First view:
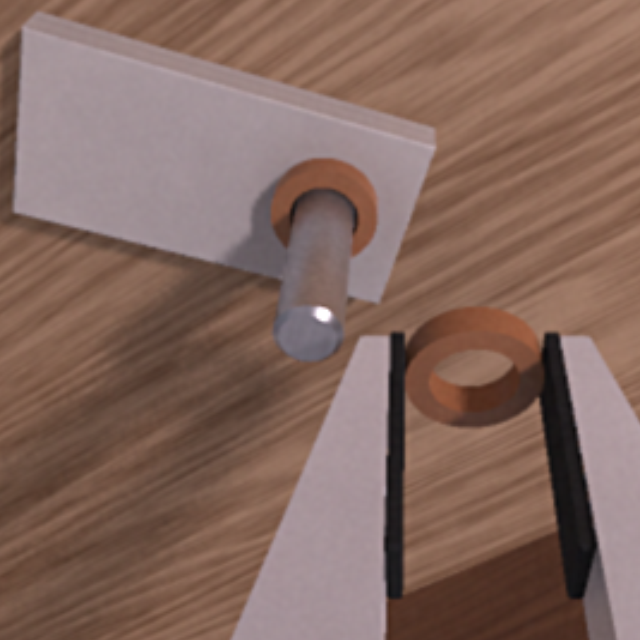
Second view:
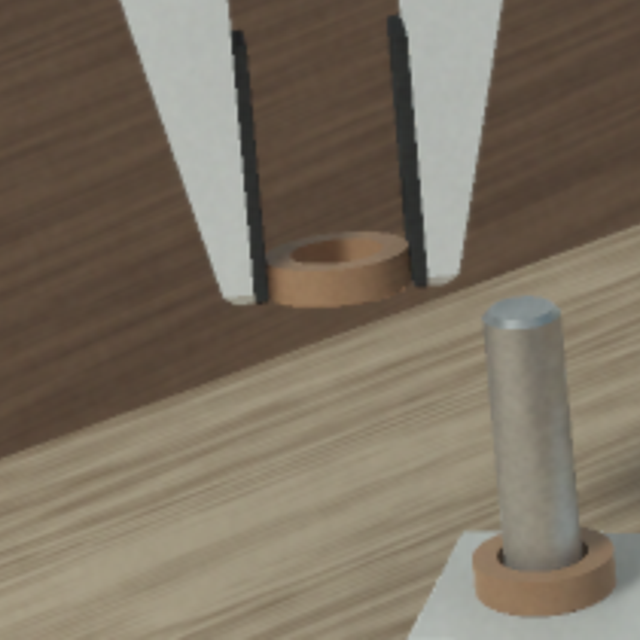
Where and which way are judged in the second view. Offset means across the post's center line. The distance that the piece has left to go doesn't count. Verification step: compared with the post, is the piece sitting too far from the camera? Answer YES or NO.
NO

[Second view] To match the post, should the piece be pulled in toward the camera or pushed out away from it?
Pushed out

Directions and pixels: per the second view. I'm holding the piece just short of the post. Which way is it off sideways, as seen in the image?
Left.

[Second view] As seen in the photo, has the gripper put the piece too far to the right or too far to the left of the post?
It has put it too far to the left.

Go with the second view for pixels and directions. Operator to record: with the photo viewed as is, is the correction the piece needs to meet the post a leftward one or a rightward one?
Rightward

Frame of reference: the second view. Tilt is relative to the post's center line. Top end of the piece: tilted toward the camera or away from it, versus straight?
Away

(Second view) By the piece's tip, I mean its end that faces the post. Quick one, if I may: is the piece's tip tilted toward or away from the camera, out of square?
Toward

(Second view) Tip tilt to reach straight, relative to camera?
5° away from the camera.
